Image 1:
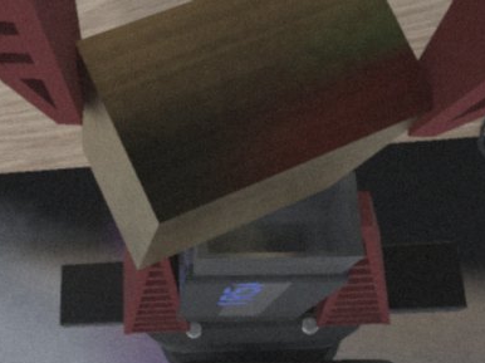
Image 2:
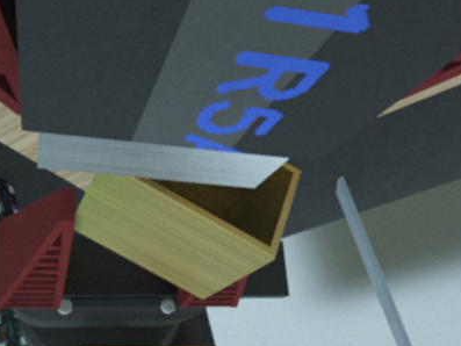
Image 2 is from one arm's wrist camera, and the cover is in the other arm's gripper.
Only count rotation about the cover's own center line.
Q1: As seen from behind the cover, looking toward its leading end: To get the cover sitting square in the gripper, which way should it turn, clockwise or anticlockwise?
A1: clockwise
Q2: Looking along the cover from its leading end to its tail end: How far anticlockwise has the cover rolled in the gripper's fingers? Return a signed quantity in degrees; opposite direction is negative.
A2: -27
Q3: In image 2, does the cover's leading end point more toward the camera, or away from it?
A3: toward
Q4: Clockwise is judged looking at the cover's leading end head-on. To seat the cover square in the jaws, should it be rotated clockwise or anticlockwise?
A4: anticlockwise
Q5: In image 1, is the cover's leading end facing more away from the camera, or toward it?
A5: away
